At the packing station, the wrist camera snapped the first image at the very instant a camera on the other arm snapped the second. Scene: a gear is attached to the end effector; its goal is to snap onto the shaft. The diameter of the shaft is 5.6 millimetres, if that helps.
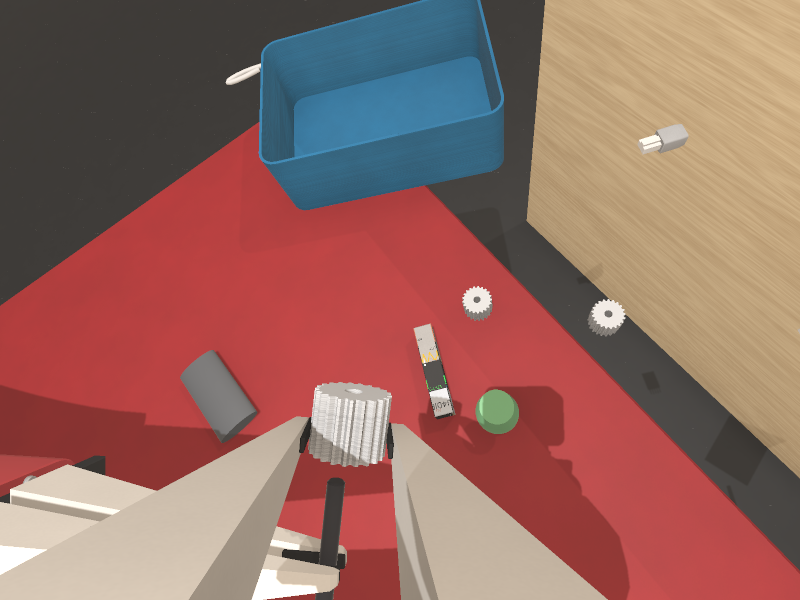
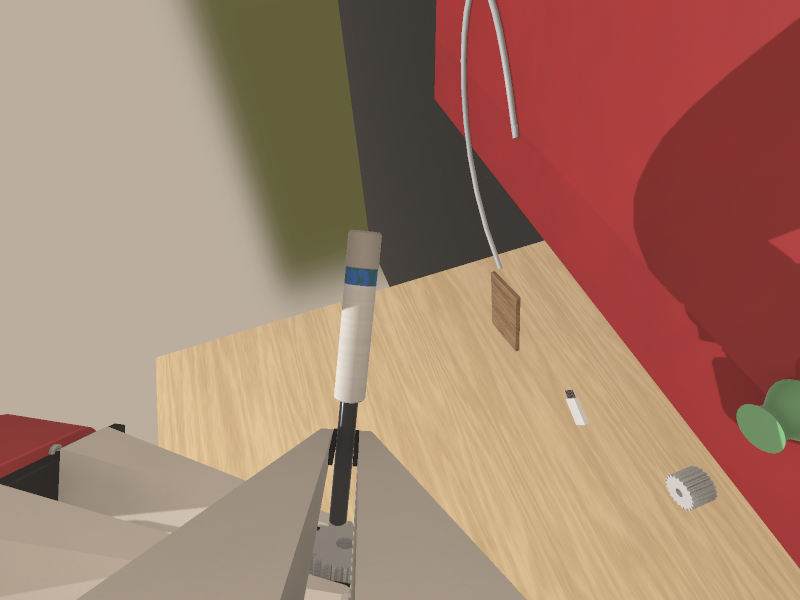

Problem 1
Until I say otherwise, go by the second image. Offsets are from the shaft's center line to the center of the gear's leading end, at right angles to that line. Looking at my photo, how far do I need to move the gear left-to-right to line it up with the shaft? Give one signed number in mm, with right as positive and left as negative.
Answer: -3.0 mm

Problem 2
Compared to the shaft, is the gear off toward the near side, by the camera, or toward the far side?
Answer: Toward the far side, 1.7 mm.
